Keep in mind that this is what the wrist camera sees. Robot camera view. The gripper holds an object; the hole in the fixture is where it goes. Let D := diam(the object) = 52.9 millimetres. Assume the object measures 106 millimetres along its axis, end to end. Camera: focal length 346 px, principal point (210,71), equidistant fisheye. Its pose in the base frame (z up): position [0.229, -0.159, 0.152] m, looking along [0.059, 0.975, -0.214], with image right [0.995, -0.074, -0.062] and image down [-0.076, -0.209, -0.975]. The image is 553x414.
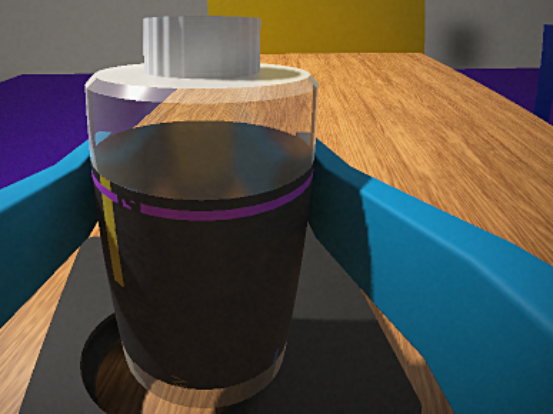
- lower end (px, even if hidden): (204,348)
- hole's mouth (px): (163,357)
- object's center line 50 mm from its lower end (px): (203,235)
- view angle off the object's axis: 37°
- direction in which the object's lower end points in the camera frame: [0.00, 0.99, 0.12]
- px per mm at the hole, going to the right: 2.7
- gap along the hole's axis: 9.2 mm
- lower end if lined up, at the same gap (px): (159,344)
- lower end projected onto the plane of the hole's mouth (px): (206,360)

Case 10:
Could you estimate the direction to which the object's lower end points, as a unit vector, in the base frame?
[-0.07, -0.09, -0.99]

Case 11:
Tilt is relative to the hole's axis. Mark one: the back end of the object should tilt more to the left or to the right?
left

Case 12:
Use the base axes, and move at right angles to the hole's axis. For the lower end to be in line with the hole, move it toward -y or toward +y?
+y

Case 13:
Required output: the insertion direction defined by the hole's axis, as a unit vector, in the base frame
[0.00, 0.00, -1.00]

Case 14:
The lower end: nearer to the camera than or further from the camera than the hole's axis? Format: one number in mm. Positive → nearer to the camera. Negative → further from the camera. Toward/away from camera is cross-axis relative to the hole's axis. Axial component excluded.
+4.8

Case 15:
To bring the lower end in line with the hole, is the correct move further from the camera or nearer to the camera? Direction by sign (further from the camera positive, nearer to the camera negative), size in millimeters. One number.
+4.8

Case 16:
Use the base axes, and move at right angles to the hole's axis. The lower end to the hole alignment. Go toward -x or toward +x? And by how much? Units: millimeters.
-x, 15.3 mm

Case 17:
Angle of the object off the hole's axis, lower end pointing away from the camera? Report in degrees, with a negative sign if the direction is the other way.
-5
